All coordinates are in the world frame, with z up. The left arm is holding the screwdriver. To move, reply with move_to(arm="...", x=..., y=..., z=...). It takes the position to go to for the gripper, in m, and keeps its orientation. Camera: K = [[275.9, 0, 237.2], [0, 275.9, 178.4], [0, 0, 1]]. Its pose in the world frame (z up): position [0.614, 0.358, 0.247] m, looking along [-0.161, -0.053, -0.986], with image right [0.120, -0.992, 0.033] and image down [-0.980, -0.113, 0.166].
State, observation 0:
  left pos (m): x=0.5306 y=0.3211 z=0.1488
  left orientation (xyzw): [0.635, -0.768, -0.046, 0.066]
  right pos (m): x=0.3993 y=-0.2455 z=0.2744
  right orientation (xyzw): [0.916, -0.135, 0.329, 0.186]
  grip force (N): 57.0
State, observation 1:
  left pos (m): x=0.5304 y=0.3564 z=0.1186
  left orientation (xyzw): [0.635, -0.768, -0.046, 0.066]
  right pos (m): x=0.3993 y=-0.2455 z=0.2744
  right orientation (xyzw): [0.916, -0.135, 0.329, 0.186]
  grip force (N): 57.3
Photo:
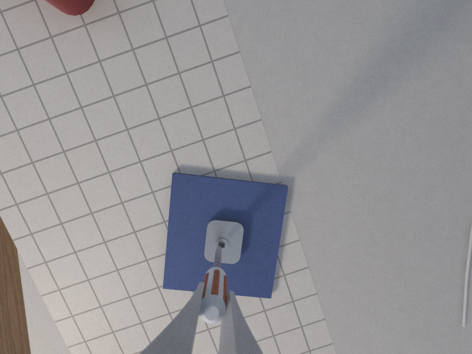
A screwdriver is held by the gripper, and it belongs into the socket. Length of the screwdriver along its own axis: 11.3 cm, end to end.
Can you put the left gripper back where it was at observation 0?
move_to(arm="left", x=0.5306, y=0.3211, z=0.1488)
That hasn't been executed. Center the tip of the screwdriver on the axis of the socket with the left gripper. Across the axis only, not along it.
move_to(arm="left", x=0.5306, y=0.3543, z=0.1186)
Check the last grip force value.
57.3 N
